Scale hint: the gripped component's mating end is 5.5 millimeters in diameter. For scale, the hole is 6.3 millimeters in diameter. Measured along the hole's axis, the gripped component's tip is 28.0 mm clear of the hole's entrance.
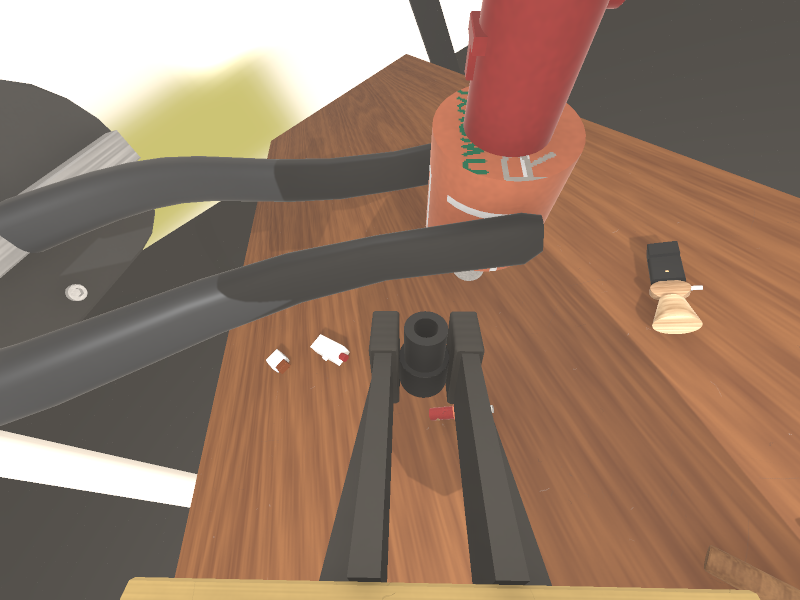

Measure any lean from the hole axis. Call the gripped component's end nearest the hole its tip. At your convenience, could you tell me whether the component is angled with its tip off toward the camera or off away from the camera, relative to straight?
Away
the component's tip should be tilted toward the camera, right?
yes
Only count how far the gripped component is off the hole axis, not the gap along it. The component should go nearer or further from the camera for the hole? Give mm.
Further, 7.8 mm.
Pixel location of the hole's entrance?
[426, 327]
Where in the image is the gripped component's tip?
[467, 268]
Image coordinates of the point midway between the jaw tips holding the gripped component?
[529, 184]
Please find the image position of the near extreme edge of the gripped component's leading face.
[466, 281]
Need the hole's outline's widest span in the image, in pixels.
25 px
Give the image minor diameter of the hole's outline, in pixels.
19 px
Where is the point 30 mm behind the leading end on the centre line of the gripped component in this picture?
[514, 101]
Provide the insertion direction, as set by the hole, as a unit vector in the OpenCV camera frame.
[0.01, 0.68, 0.73]
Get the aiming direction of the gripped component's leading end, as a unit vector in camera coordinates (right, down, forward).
[0.02, 0.45, 0.89]
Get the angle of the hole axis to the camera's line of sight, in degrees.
39°
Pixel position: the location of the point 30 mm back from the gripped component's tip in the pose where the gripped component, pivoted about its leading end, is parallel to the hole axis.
[503, 65]
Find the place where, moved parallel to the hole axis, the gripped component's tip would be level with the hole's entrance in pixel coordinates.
[452, 356]
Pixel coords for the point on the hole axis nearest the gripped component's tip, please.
[432, 237]
